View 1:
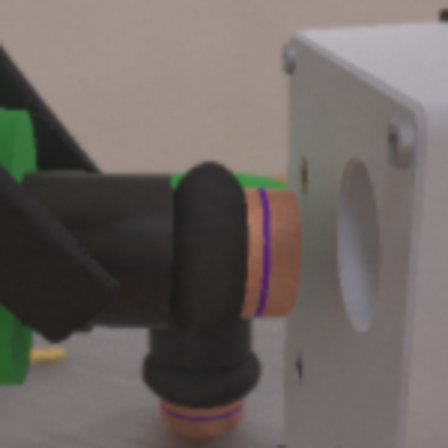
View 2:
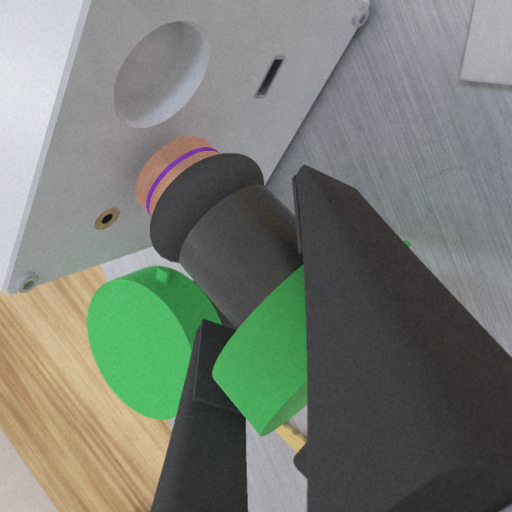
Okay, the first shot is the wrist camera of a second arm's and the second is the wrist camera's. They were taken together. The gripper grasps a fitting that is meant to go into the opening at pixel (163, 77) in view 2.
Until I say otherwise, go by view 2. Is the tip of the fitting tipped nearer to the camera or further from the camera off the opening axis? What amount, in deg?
Further, 3 degrees
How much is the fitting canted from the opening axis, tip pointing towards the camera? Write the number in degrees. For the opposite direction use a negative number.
-3
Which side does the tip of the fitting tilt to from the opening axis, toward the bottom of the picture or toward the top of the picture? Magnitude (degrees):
Up, 3 degrees
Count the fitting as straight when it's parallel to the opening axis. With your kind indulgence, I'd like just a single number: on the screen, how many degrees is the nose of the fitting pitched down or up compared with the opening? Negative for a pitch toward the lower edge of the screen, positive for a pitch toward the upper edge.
+3°
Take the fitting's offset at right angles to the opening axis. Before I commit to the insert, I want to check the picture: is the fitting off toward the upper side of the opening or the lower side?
It's off toward the lower side in the picture.
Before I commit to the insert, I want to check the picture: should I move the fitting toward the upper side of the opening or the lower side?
Move it toward the upper side in the picture.
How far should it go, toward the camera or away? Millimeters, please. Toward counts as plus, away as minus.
+21.4 mm
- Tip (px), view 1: (289, 253)
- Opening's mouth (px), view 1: (356, 244)
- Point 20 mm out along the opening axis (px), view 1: (233, 250)
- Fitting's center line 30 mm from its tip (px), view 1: (133, 251)
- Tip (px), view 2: (172, 171)
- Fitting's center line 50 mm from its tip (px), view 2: (295, 302)
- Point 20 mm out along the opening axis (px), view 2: (221, 129)
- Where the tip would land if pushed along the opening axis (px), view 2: (157, 156)
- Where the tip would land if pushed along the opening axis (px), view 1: (323, 252)
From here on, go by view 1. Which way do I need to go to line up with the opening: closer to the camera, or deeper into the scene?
Closer to the camera.
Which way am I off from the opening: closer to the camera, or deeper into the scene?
Deeper into the scene.
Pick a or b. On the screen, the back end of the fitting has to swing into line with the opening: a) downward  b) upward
a
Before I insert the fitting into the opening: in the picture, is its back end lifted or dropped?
Lifted
